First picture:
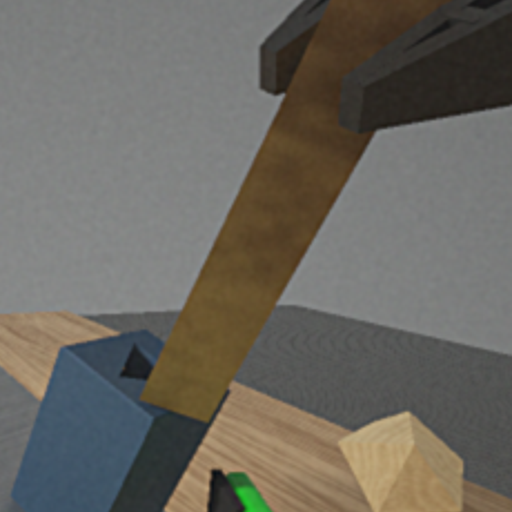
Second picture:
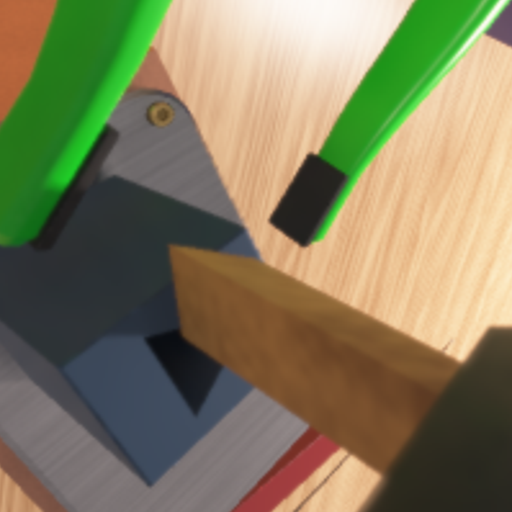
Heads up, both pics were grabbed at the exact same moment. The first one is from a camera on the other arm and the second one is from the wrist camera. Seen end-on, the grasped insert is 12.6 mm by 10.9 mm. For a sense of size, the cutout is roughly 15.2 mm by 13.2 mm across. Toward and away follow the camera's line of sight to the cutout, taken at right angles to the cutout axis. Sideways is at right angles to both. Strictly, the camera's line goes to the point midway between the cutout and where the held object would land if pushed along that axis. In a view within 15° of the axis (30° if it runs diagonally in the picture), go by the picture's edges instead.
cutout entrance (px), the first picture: [149, 368]
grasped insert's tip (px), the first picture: [171, 400]
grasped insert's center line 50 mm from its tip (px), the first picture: [342, 72]
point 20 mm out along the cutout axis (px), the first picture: [195, 265]
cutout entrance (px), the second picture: [200, 353]
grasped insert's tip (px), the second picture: [204, 279]
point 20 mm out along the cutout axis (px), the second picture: [297, 414]
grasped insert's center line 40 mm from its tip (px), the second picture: [428, 409]
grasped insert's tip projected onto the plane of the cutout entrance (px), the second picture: [202, 278]
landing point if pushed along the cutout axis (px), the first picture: [171, 401]
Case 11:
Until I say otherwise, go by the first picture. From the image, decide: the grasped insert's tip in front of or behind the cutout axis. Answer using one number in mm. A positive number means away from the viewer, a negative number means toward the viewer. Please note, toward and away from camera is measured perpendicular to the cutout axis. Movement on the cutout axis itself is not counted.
-8.2
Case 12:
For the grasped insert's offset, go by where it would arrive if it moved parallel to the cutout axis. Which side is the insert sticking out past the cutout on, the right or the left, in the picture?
right
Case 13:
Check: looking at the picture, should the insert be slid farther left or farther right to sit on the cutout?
Farther left
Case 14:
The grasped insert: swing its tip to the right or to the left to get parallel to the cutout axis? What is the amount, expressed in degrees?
right, 1°
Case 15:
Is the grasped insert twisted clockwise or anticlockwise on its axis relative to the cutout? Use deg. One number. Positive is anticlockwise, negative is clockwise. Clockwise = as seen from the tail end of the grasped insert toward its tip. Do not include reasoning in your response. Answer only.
-18
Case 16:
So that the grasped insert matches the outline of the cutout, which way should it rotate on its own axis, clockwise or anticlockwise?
anticlockwise
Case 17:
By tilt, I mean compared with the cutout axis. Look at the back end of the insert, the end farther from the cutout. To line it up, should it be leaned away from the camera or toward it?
Toward it
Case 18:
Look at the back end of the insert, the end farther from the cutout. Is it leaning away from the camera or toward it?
Away
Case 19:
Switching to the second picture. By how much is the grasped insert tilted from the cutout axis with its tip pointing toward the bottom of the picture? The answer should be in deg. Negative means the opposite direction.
-2
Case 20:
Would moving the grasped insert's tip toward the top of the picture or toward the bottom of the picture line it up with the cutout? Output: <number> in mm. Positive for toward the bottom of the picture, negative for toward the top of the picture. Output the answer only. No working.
7.6
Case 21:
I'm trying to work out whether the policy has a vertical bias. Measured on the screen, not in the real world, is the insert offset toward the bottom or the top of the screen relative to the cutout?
Top
